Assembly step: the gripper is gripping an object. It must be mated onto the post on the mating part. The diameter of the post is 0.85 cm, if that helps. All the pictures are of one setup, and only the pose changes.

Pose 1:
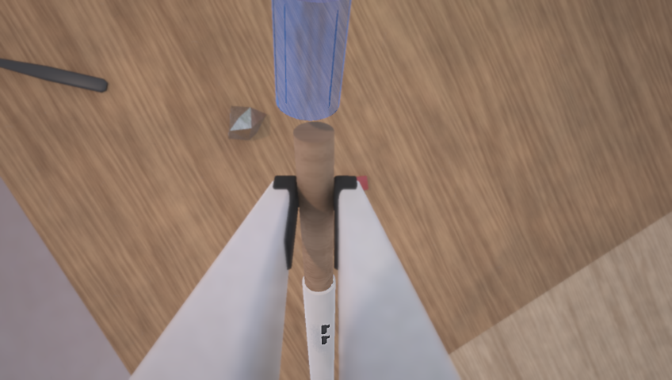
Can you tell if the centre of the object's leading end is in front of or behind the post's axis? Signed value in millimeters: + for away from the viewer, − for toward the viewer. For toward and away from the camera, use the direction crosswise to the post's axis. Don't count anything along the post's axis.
+2.2

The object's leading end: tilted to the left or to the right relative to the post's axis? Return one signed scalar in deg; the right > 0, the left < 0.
-4

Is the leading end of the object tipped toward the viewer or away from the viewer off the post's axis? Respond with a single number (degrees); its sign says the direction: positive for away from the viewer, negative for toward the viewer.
+8

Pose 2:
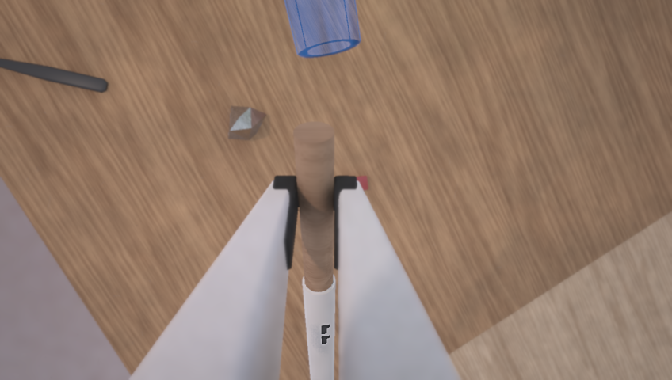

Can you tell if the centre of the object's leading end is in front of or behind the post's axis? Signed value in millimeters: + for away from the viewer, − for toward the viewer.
+6.8

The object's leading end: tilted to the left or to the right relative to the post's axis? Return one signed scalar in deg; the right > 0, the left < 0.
+11

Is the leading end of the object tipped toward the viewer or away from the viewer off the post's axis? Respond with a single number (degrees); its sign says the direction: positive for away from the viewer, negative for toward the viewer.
-6

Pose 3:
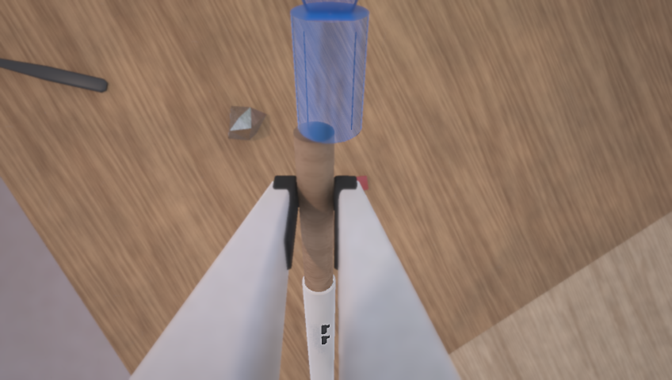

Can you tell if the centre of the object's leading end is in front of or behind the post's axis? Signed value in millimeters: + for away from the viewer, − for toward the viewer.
-1.3

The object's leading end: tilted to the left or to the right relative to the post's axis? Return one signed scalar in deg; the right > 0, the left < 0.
0

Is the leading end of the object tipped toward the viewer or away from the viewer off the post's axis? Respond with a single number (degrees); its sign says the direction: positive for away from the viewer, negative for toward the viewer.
0
